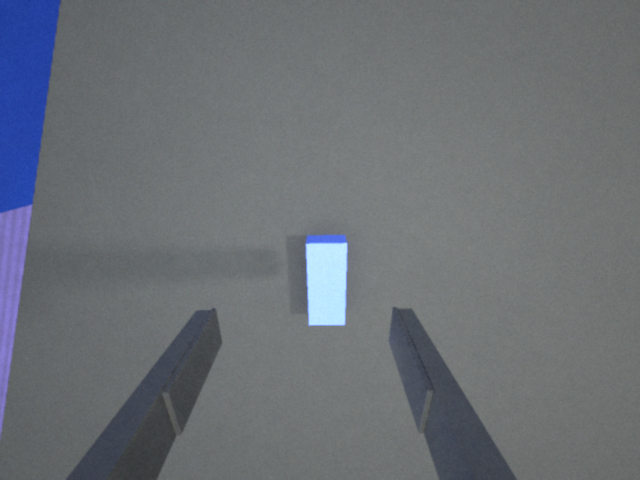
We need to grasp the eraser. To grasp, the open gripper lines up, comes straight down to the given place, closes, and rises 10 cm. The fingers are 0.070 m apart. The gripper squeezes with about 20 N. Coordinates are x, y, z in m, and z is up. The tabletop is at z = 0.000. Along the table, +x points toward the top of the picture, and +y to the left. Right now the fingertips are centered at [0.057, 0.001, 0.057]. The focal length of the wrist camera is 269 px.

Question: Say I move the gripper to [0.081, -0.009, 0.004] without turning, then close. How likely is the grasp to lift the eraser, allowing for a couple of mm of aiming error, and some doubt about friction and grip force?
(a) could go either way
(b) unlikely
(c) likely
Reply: a

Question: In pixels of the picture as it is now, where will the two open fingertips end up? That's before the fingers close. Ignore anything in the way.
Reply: [263, 225] and [388, 224]

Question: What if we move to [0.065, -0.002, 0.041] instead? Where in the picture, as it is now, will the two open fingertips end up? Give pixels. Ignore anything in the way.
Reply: [235, 287] and [389, 286]

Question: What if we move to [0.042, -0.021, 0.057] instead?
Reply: [275, 352] and [437, 350]

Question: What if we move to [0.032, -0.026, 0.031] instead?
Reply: [292, 329] and [423, 328]

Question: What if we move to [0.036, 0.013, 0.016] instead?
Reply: [228, 306] and [348, 305]
